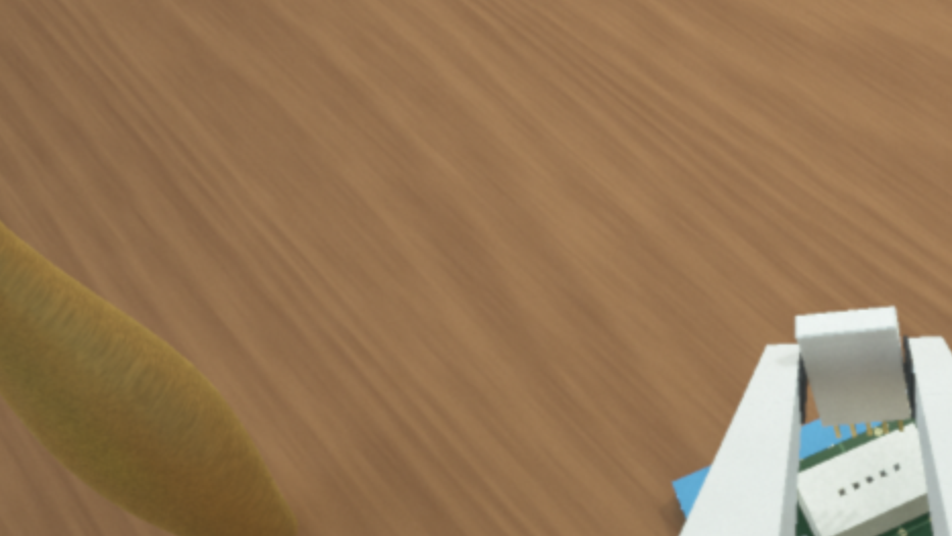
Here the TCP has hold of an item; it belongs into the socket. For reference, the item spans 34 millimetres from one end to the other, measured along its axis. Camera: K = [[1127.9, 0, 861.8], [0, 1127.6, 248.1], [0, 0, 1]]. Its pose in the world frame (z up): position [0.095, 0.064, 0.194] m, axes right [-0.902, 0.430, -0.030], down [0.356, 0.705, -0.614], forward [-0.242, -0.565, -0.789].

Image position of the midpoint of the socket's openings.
(869, 479)
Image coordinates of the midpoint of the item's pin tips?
(870, 433)
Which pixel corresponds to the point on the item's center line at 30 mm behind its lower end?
(849, 336)
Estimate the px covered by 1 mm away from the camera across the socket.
5.5
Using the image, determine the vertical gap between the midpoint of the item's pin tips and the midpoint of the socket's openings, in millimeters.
12 mm
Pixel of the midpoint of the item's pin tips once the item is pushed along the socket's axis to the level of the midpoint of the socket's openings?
(872, 467)
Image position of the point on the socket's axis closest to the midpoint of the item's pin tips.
(867, 445)
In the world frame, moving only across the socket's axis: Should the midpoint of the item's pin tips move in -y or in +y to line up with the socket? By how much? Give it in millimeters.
+y, 2 mm
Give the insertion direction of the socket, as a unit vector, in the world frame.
[0.00, 0.00, -1.00]
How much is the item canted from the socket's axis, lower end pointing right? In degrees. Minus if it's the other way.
+4
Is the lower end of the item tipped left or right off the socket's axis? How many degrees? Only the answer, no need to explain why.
right, 4°
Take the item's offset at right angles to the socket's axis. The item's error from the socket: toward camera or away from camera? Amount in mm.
Away from camera, 2 mm.
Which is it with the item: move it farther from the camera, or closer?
Move it closer to the camera, 2 mm.
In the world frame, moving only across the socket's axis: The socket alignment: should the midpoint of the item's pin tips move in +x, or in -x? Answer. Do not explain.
+x
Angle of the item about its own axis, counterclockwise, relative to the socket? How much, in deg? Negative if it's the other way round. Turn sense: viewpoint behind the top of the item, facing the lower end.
-23
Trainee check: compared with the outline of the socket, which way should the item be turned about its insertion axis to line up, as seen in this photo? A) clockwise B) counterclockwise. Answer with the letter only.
B
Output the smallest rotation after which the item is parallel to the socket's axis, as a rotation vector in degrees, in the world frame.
[0, -5, 0]
